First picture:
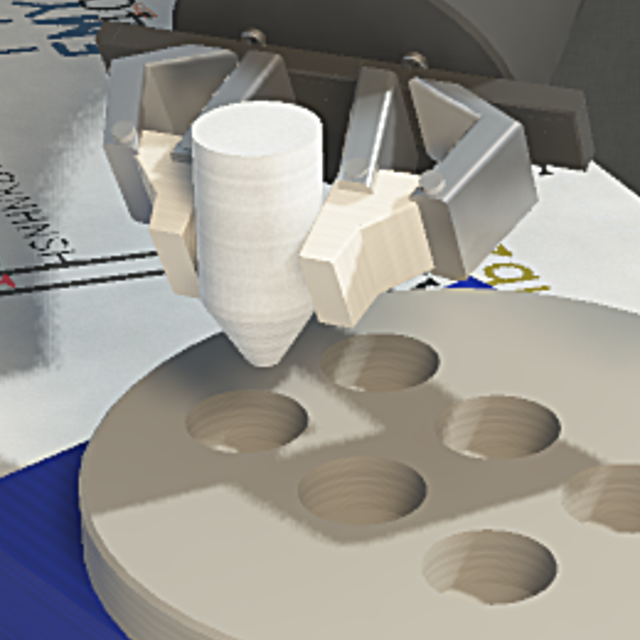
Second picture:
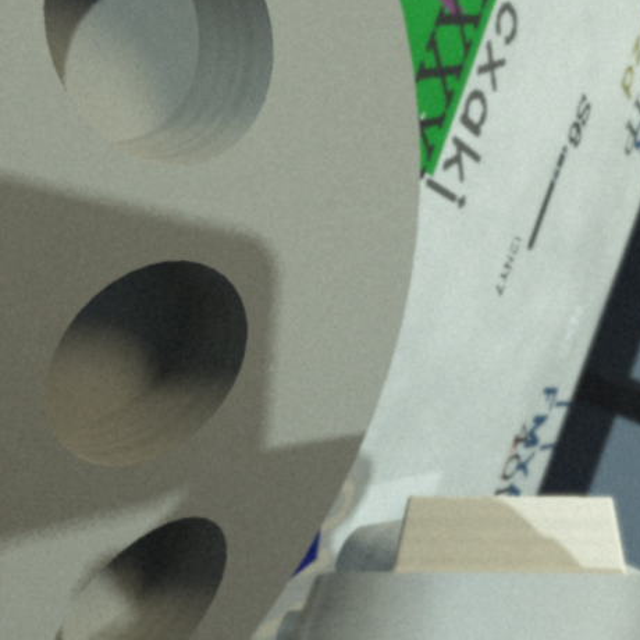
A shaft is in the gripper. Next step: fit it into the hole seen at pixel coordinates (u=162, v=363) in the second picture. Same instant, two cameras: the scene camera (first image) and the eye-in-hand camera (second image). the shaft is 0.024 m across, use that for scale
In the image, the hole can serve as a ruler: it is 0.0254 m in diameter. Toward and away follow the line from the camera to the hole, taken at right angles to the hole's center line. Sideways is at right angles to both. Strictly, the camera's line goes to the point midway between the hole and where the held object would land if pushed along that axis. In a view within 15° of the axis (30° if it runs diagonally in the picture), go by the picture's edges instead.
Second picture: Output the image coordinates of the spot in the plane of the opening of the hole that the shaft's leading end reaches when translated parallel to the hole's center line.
[209, 475]
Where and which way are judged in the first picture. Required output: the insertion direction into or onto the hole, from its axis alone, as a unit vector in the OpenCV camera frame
[0.06, 0.84, 0.53]
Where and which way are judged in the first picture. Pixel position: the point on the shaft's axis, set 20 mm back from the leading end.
[261, 267]
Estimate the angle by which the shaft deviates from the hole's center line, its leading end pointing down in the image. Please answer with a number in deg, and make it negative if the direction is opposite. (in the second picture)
0.0
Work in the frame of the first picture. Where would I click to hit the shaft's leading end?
[264, 358]
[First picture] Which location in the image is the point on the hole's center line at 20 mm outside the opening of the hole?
[360, 401]
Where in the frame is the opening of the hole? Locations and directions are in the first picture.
[362, 490]
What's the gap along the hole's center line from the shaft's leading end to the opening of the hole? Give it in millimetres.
24.6 mm
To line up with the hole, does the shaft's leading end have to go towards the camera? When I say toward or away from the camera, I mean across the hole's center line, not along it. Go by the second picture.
yes
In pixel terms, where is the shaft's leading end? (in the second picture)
[351, 550]
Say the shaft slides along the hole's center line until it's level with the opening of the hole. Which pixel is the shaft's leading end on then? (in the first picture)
[267, 466]
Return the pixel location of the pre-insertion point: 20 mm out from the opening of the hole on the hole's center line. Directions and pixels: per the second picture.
[293, 423]
